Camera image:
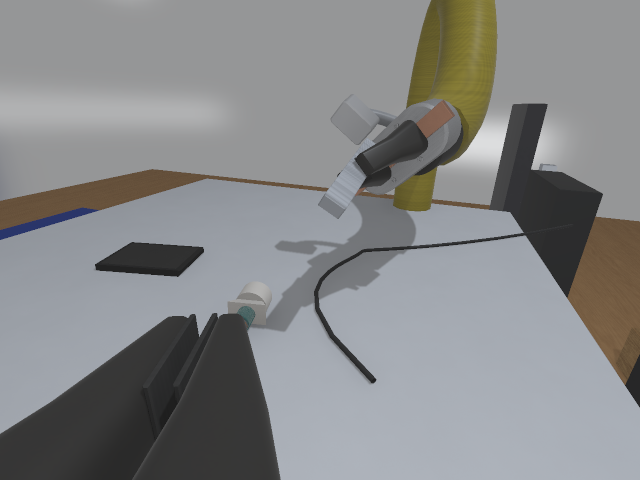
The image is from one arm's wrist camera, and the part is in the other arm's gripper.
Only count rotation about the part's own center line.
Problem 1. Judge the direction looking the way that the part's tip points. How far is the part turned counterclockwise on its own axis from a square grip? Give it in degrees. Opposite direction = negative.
-11
